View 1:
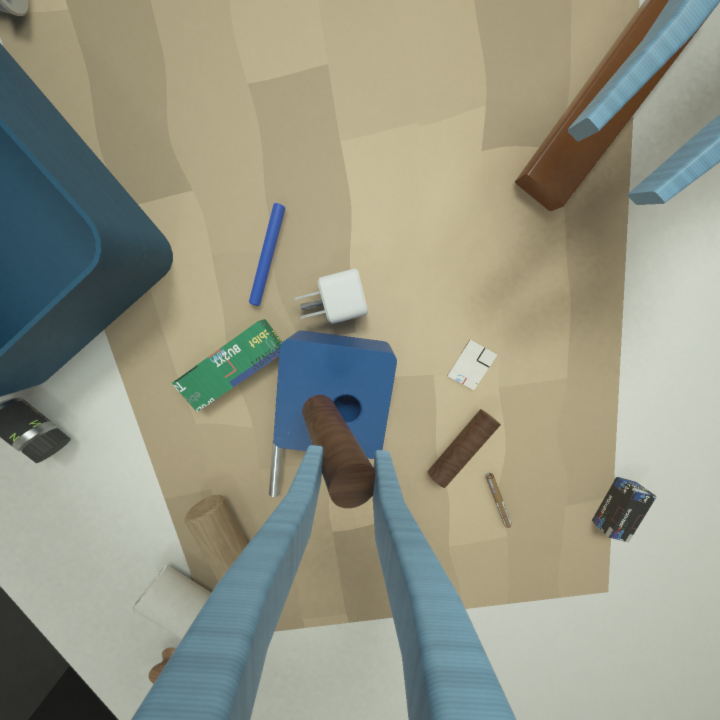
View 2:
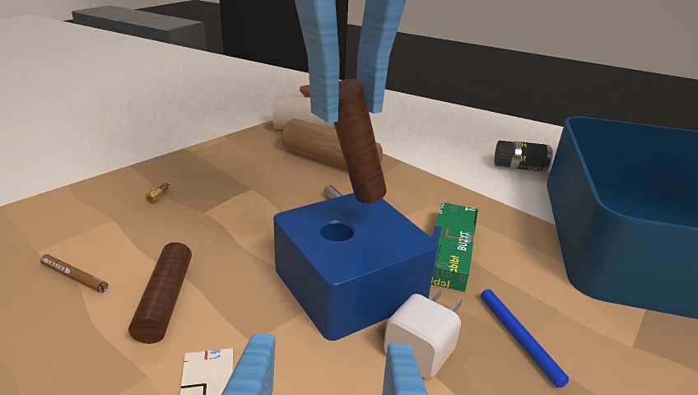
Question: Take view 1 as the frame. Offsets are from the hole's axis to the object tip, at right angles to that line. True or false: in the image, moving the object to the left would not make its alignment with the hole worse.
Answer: False
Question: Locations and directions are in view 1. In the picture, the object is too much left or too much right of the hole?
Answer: Too much left
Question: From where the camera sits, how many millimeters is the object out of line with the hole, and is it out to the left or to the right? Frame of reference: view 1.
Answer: 16.1 mm, to the left
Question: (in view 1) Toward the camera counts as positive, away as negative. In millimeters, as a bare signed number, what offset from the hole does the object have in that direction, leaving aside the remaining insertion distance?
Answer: 7.9
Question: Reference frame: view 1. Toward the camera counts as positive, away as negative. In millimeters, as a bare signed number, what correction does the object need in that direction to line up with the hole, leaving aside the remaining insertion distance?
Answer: -7.9
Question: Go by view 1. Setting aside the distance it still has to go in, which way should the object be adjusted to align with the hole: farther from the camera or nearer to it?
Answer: Farther
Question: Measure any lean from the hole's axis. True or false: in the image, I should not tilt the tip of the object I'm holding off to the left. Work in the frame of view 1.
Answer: True
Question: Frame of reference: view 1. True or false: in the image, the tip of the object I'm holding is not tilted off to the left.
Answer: False
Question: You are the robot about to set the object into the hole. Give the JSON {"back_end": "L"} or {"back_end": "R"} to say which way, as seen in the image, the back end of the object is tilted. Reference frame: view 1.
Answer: {"back_end": "R"}
